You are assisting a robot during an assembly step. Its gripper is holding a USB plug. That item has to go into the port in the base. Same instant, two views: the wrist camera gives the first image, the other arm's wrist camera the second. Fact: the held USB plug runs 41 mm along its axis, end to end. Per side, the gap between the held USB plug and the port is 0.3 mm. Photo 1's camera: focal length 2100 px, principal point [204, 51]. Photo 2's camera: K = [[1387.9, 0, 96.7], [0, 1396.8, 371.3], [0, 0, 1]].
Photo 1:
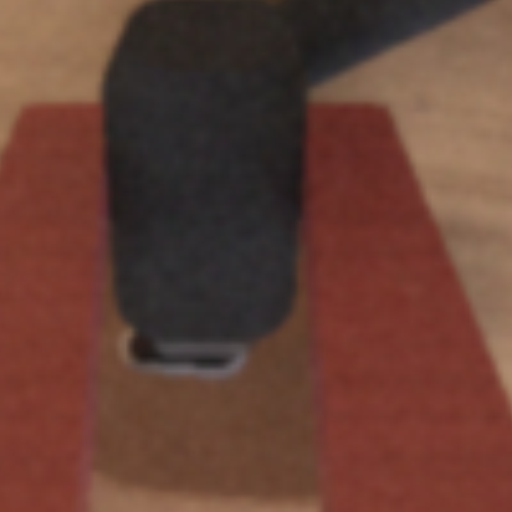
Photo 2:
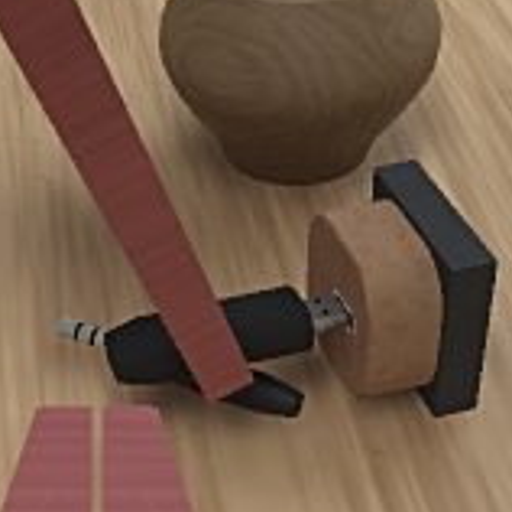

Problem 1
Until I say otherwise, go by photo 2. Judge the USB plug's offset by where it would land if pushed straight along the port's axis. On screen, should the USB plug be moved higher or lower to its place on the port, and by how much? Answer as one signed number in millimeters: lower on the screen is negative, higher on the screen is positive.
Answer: -1 mm
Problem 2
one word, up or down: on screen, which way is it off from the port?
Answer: up
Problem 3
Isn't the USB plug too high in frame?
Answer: Yes
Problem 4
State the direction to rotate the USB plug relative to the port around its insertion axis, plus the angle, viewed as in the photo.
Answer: clockwise, 5°
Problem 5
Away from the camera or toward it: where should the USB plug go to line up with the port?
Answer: Toward it
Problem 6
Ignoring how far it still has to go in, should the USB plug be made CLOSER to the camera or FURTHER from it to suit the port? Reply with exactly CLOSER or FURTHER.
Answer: CLOSER
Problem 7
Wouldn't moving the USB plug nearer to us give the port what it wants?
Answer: Yes
